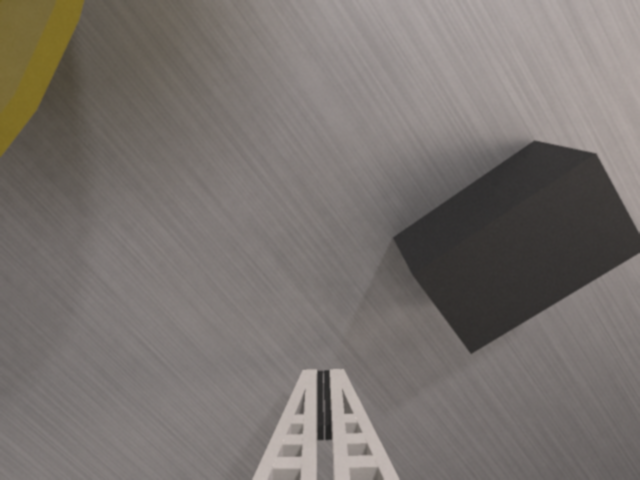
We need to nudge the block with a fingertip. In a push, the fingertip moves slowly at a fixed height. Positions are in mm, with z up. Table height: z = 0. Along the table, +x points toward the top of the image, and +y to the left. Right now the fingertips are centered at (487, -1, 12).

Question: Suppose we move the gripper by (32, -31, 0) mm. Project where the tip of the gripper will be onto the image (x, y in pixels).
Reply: (438, 278)

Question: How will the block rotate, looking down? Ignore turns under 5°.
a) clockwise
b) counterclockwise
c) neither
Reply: c

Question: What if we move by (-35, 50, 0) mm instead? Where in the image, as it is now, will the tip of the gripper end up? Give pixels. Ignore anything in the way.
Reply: (167, 471)

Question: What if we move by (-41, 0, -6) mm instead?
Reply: (322, 468)
